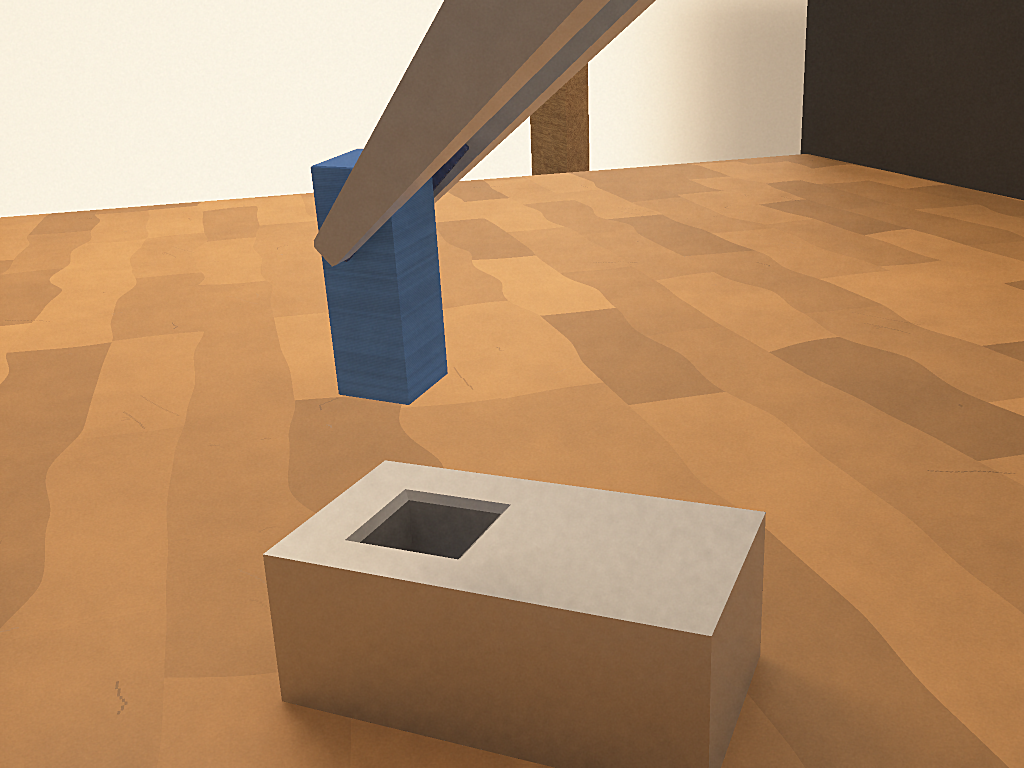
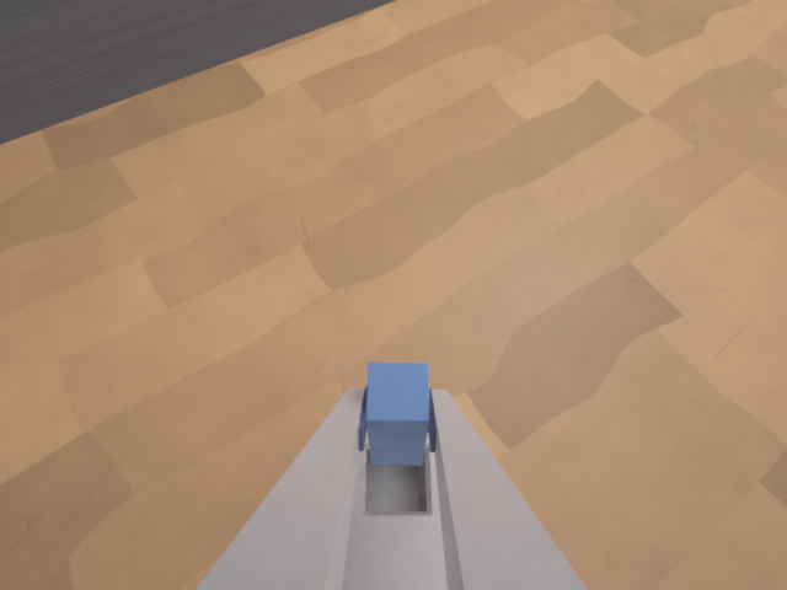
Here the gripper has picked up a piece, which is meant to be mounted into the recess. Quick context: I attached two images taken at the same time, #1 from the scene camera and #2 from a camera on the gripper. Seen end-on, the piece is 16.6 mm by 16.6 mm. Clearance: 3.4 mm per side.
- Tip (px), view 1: [394, 384]
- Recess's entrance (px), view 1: [430, 521]
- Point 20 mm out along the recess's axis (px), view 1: [424, 436]
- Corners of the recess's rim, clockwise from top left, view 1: [356, 537], [408, 493], [500, 506], [455, 554]
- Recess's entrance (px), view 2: [396, 478]
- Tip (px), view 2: [397, 440]
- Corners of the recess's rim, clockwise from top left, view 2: [366, 447], [425, 448], [427, 510], [365, 510]
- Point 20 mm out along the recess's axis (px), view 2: [400, 464]
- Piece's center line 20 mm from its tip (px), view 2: [397, 422]
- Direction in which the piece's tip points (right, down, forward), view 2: [0.00, 0.51, 0.86]
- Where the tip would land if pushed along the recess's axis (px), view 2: [390, 465]
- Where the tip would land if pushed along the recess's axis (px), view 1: [405, 522]

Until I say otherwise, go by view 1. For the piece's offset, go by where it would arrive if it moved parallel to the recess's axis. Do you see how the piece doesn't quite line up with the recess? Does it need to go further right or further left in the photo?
It needs to go further right.

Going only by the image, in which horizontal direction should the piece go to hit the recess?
Rightward

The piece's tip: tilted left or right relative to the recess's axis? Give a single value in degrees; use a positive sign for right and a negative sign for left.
1

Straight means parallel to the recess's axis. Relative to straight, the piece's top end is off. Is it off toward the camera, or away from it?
toward

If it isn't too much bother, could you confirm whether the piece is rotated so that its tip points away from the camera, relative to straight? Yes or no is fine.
Yes

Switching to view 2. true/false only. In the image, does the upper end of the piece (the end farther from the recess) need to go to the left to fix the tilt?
false

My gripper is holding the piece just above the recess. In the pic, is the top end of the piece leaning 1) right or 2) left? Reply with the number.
2

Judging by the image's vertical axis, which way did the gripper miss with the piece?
Up

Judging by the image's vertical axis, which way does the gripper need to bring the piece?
Down
